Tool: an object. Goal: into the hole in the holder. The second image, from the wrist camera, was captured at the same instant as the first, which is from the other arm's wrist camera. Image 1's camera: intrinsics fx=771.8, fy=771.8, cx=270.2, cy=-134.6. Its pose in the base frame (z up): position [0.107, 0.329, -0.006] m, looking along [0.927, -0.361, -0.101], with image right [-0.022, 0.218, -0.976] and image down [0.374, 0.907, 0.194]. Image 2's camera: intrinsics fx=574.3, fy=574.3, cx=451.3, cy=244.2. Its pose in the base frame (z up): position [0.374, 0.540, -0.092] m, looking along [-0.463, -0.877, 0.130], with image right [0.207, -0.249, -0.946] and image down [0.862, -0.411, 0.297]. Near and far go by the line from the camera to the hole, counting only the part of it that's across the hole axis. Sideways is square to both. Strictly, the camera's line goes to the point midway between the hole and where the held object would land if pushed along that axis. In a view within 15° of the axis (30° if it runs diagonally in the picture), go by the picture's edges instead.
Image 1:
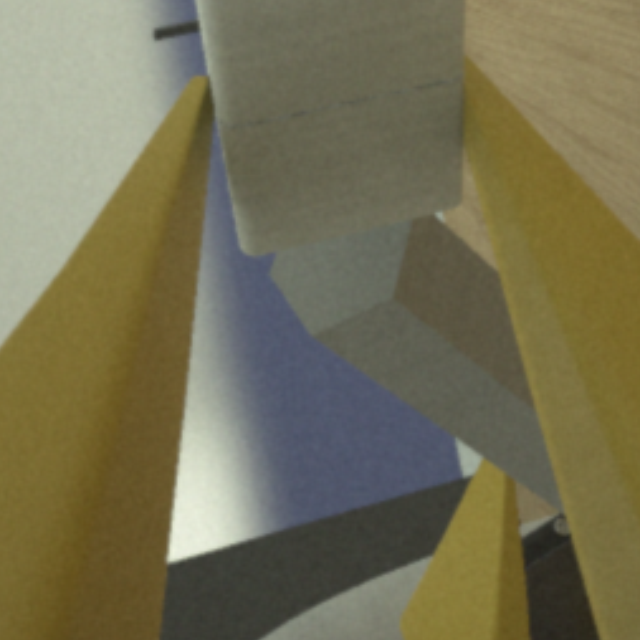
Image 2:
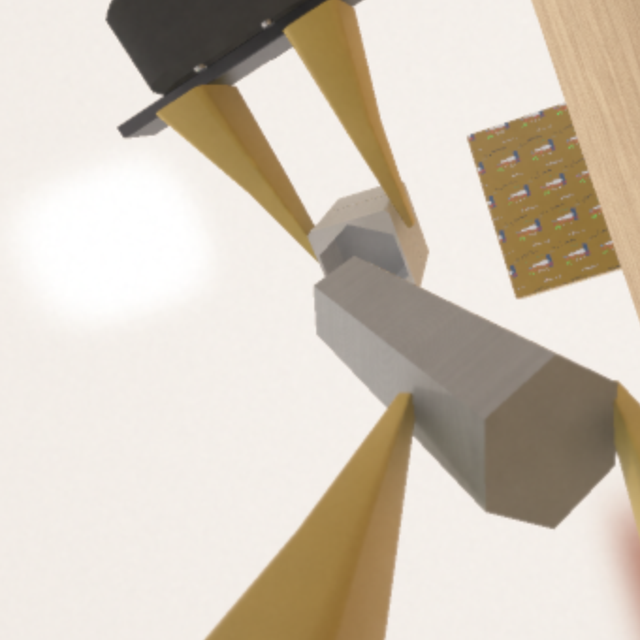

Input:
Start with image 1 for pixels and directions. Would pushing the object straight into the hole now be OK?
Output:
Not yet. Tilt the object's back end 32.5 deg left and 5.9 deg closer to the camera, pivoting on its tip. Roll it 19.0 deg counterclockwise, as seen from its back end. Move the object 1.6 mm left and 3.5 mm closer to the camera. Then slide it straight in.
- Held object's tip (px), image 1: (341, 237)
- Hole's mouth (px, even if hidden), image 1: (323, 135)
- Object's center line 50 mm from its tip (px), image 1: (464, 338)
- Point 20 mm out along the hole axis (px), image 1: (330, 212)
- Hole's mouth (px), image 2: (364, 265)
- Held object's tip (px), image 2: (356, 303)
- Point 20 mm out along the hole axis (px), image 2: (354, 285)
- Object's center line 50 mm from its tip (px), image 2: (407, 340)
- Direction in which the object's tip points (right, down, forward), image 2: [-0.47, -0.14, 0.87]
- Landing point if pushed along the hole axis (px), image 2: (371, 270)
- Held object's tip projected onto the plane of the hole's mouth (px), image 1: (331, 121)
